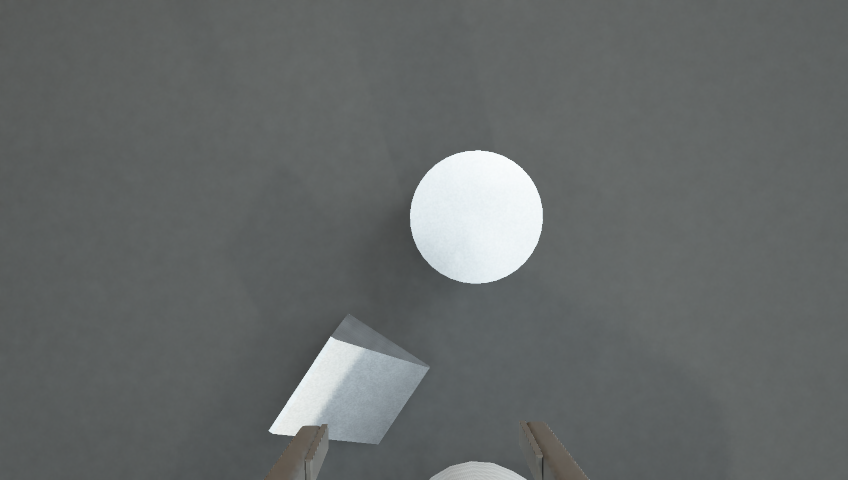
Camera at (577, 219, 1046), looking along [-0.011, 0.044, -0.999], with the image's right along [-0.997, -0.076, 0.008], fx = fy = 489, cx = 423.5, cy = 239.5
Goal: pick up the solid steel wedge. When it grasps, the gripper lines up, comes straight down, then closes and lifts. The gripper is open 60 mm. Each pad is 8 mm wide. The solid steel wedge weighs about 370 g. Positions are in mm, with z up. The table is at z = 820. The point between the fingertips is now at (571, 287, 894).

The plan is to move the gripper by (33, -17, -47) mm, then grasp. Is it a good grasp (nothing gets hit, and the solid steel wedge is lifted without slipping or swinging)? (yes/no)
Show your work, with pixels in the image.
Open fingertips: (272, 337) and (418, 334)
Their height above the table: 27 mm
Way in: clear.
The fingers overlap it by 18 mm from their tips.
They meet a corner or a slope.
That's too steep for friction to hold.
Answer: no
